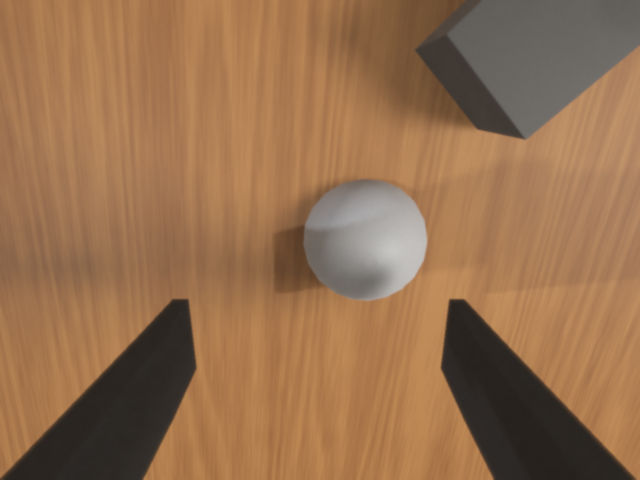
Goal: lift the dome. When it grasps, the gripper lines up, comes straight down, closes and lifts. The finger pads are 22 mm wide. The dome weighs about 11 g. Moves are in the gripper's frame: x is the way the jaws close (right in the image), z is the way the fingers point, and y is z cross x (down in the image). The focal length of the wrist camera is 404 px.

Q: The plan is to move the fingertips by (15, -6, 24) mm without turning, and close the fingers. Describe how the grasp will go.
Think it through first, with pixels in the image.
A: Open fingertips: (260, 278) and (472, 278)
Their height above the table: 14 mm
Way in: clear.
The fingers overlap it by 7 mm from their tips.
They meet a corner or a slope.
That's too steep for friction to hold.
Answer: It slips out of the fingers as they lift.
